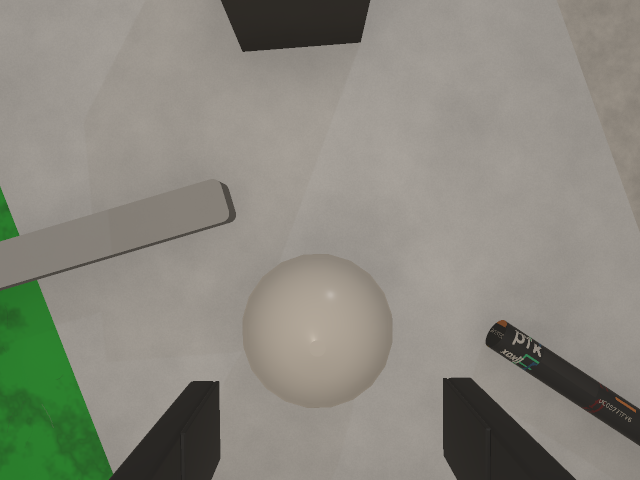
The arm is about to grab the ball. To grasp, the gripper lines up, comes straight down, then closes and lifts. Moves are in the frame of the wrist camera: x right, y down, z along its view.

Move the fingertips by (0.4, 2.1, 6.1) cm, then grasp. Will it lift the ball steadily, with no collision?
No

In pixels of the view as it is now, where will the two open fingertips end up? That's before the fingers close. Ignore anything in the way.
(261, 408) and (411, 406)

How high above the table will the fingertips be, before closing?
4.0 cm

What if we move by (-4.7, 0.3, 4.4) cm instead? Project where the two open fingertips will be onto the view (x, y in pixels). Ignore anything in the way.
(126, 382) and (292, 379)

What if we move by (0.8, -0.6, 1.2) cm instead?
(253, 386) and (457, 383)

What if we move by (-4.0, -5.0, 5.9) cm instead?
(159, 247) and (312, 245)

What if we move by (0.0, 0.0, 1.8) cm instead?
(232, 397) and (427, 394)

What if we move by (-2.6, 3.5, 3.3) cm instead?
(170, 477) and (348, 474)

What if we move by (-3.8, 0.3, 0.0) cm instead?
(91, 431) and (314, 427)

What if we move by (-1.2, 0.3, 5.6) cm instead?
(221, 372) and (376, 370)
